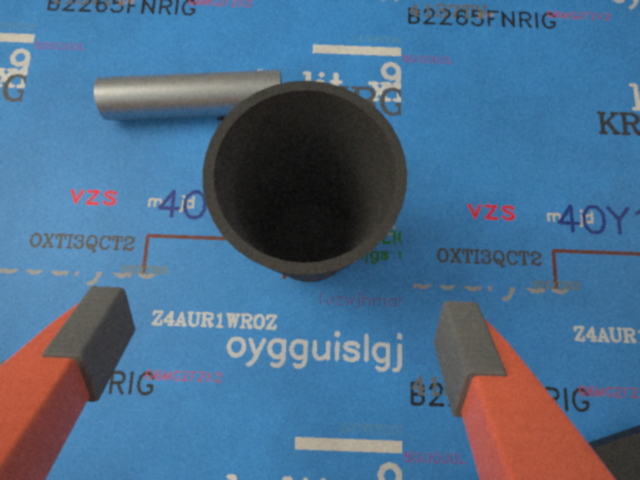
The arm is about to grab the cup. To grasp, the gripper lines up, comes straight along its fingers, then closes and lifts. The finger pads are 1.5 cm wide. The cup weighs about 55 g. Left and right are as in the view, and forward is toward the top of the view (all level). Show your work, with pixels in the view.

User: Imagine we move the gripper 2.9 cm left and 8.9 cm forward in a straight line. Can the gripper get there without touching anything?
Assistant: Path of the gripper's tip: [284, 316] to [204, 53]
Height above the table: 9.5 cm to 9.5 cm
After 3.4 cm, a finger hits the cup at [401, 205].
Answer: No.
